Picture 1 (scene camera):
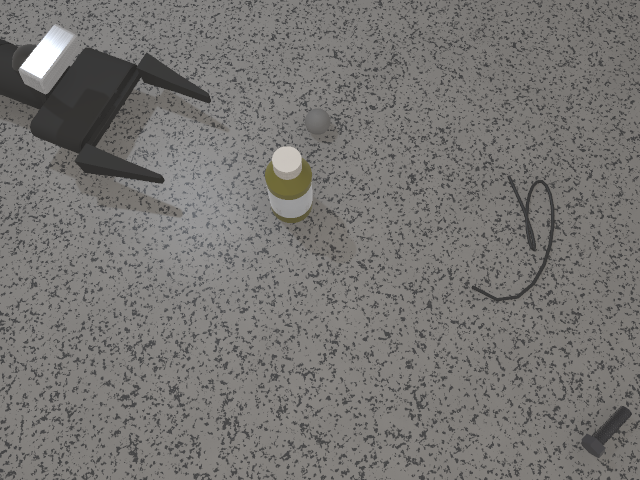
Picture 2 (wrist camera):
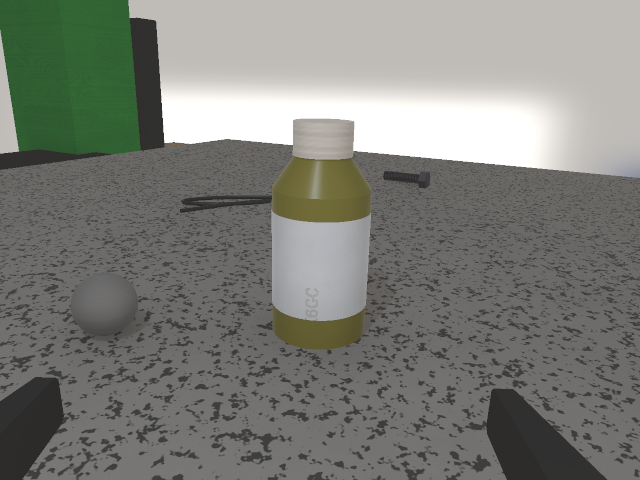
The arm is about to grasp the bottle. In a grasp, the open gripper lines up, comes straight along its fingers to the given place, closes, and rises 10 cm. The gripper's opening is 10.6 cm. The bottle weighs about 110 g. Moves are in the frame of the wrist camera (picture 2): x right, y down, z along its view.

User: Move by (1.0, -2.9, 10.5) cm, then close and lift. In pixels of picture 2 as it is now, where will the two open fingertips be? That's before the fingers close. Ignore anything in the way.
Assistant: (201, 262) and (434, 268)

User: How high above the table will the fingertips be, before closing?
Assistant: 4.1 cm

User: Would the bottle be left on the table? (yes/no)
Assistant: yes

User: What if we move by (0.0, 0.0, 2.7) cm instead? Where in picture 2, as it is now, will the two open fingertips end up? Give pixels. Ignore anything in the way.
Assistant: (107, 369) and (458, 378)

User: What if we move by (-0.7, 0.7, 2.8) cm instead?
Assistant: (85, 393) and (434, 401)

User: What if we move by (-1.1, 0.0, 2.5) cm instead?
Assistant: (69, 372) and (424, 381)

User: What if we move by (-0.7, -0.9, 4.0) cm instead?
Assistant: (103, 331) and (427, 339)
